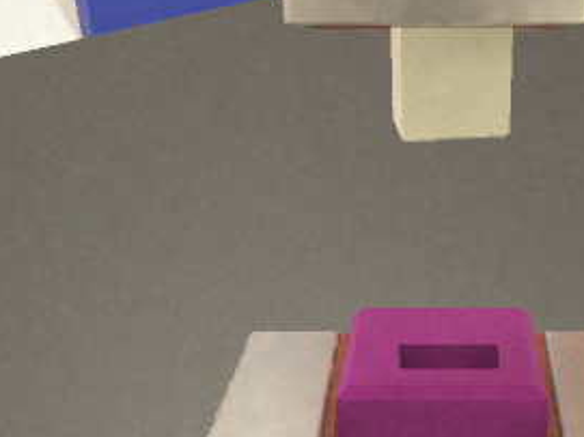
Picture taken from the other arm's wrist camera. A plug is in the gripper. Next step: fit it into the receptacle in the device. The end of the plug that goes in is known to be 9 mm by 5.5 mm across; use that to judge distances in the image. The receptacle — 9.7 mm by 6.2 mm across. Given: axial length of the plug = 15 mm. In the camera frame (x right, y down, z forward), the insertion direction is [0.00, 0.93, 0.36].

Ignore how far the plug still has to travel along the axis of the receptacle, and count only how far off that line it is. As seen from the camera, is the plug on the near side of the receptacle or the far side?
near

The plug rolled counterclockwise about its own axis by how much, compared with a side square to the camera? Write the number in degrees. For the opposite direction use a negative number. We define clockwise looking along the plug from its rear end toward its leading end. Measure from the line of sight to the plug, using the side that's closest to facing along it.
+11

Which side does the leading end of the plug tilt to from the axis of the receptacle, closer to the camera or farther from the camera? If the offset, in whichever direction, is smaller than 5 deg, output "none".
Farther

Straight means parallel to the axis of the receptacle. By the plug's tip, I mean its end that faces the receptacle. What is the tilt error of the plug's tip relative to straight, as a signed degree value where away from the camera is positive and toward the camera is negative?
+9°

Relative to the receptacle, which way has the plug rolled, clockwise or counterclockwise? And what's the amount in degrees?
10 deg counterclockwise

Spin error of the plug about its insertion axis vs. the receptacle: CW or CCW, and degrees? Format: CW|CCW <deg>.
CCW 10
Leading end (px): [450, 129]
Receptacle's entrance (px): [448, 356]
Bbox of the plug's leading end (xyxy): [393, 115, 509, 143]
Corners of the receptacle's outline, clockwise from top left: [399, 344], [497, 344], [500, 368], [396, 368]
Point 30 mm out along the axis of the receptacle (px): [449, 33]
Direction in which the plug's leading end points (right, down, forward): [0.00, 0.87, 0.50]
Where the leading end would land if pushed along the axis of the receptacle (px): [449, 373]
